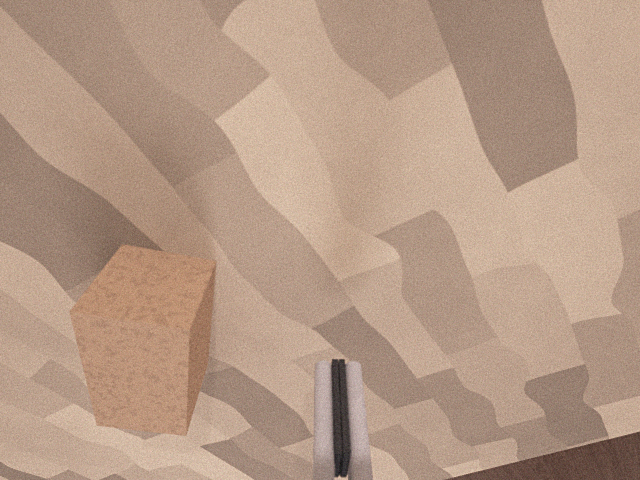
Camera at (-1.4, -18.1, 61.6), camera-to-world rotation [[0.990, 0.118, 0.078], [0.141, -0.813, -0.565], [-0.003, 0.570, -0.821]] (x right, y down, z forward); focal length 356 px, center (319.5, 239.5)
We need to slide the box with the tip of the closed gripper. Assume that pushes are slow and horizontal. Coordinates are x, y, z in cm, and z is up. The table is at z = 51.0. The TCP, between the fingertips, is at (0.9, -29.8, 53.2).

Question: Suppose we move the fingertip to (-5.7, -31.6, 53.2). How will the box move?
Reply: It slides, and turns clockwise by about 30° (seen from above).

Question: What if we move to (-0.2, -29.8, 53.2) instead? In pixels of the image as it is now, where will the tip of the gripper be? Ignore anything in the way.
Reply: (308, 369)

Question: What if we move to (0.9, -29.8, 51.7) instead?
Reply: (335, 338)

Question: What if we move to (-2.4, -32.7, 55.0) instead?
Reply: (241, 448)

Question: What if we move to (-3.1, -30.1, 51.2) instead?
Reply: (241, 326)

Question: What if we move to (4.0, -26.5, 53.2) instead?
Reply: (442, 321)

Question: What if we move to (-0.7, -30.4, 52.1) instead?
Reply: (295, 352)
